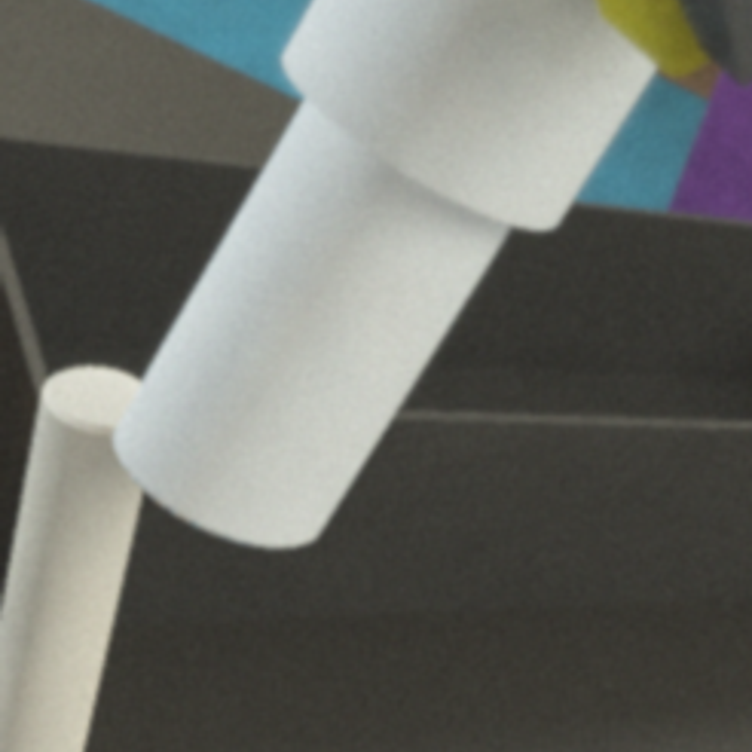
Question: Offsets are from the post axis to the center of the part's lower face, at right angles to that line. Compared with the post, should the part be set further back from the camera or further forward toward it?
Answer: Further back
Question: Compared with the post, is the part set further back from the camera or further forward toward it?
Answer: Further forward
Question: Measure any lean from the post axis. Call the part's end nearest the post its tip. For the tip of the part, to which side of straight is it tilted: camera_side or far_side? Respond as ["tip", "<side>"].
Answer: ["tip", "camera_side"]
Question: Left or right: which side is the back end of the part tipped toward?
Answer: Right
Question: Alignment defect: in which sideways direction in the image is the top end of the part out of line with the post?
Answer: Right
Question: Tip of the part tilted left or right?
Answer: Left
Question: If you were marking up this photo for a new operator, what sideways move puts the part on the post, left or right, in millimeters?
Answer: Left, 6 mm
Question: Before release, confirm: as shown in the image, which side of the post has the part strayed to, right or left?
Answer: Right
